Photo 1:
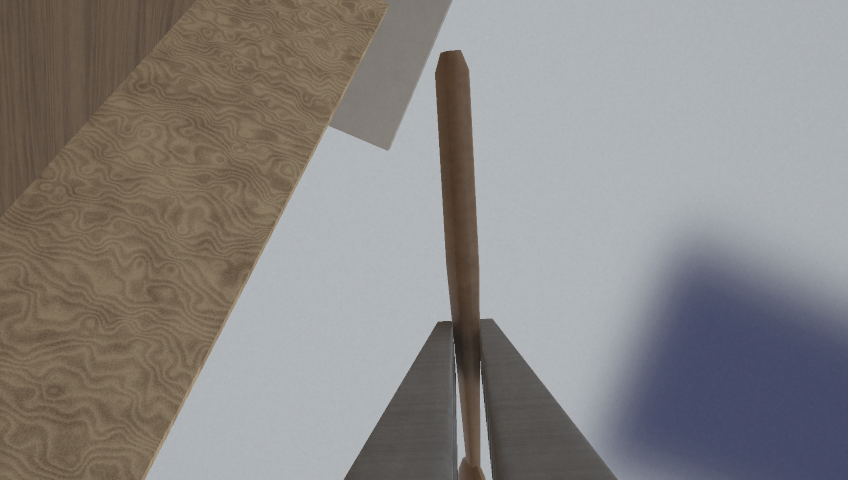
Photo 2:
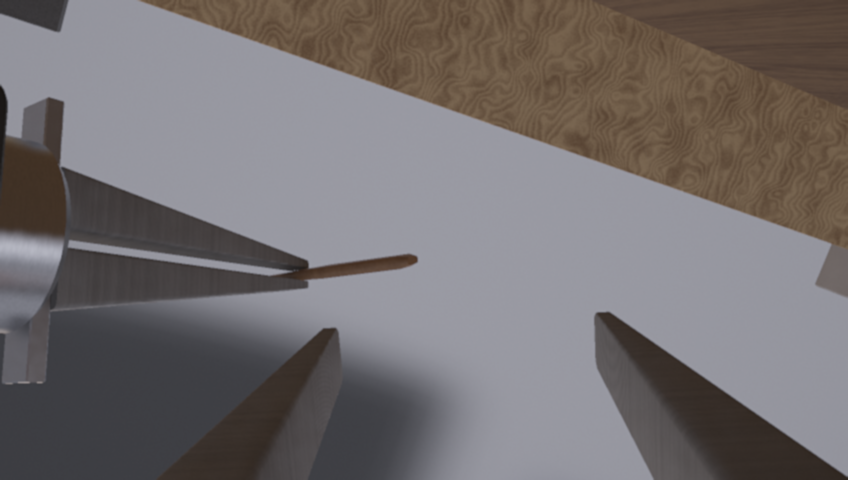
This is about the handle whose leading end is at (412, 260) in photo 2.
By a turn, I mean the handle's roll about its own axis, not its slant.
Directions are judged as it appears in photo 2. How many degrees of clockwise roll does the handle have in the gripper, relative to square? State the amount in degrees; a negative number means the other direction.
-16
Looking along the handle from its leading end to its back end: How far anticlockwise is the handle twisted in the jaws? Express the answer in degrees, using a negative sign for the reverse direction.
16
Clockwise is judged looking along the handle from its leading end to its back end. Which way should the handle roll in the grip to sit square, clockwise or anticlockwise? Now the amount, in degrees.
16° clockwise
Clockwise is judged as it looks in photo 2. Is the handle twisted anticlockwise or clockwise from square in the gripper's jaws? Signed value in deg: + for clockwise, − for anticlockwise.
-16
